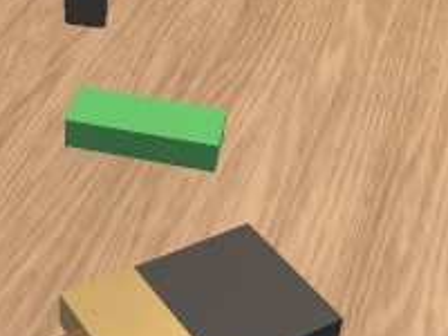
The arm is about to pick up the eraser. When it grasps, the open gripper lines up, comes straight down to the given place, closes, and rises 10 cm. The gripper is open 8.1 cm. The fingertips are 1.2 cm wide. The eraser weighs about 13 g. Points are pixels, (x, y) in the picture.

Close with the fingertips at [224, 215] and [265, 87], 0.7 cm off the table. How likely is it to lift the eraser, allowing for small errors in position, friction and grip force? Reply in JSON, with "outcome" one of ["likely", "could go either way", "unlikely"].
{"outcome": "unlikely"}
